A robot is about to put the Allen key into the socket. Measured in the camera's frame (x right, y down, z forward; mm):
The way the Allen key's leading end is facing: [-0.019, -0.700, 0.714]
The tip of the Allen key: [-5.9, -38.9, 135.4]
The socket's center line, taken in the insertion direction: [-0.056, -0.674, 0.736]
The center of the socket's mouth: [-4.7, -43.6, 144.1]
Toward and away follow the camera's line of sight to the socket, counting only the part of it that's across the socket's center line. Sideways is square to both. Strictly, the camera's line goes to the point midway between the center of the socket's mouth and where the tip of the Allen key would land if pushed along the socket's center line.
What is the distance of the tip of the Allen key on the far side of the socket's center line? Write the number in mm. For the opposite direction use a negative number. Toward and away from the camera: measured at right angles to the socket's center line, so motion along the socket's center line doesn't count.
-2
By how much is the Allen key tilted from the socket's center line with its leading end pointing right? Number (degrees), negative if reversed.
2
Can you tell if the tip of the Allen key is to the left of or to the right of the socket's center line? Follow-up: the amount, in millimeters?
left, 2 mm
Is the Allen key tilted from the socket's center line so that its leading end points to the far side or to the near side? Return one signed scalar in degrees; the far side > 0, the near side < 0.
-2
